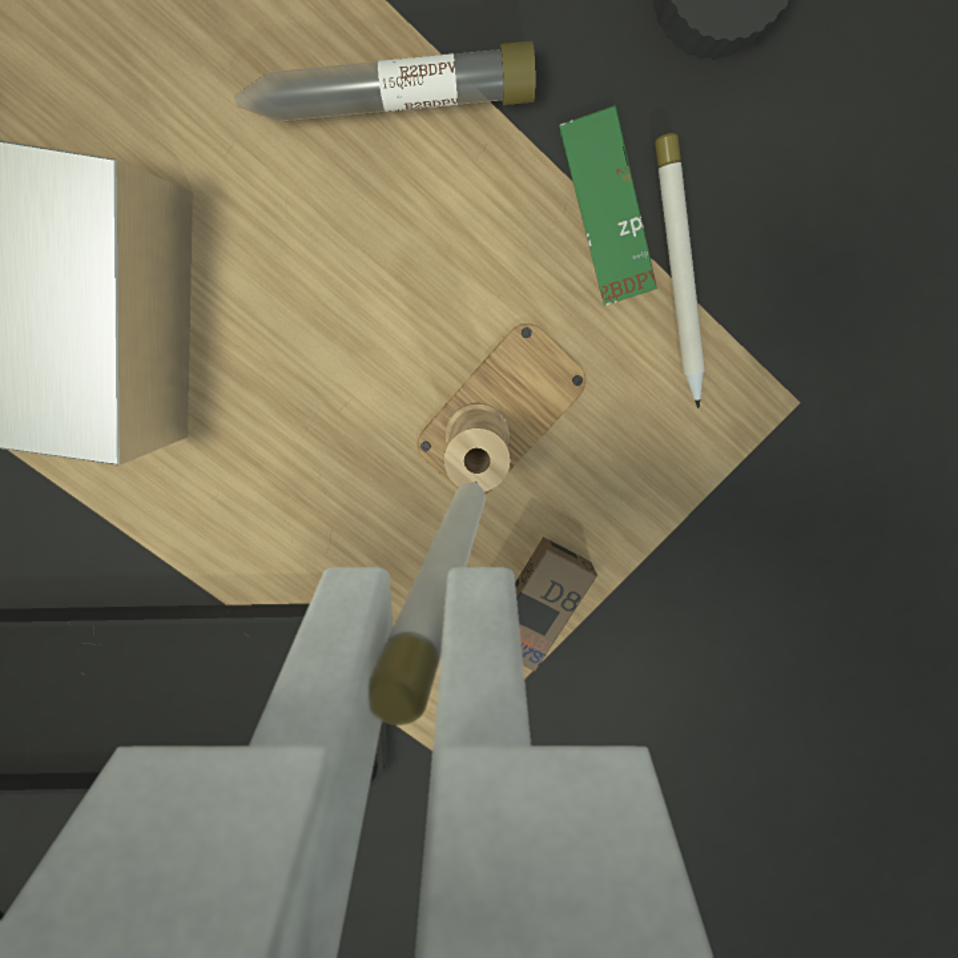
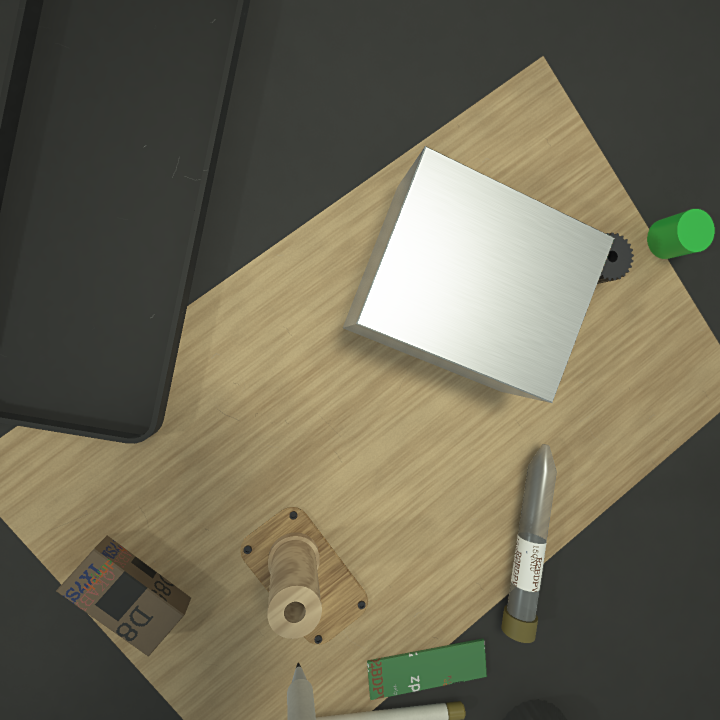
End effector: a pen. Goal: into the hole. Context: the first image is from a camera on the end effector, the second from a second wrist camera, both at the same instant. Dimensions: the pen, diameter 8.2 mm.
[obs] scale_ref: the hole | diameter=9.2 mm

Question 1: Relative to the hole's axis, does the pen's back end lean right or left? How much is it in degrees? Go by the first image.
5° left
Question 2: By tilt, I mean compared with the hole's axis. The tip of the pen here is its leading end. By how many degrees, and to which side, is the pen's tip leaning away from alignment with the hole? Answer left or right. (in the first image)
5 degrees, right
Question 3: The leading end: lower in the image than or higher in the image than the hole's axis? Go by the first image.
higher
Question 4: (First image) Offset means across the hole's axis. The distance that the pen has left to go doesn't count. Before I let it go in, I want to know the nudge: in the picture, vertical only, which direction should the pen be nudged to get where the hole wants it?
Down
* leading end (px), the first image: (475, 482)
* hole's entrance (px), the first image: (477, 460)
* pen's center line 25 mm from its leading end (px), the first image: (466, 508)
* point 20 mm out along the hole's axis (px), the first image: (476, 475)
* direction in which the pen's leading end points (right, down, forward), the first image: [0.10, -0.26, 0.96]
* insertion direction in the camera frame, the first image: [0.00, -0.26, 0.97]
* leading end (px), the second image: (298, 663)
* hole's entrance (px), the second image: (294, 612)
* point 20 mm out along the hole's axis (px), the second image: (295, 643)
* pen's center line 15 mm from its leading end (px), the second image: (300, 692)
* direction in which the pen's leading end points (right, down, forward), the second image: [-0.17, 0.06, 0.98]
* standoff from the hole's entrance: 31.0 mm
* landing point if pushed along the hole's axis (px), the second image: (297, 612)
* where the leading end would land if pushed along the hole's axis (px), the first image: (476, 458)
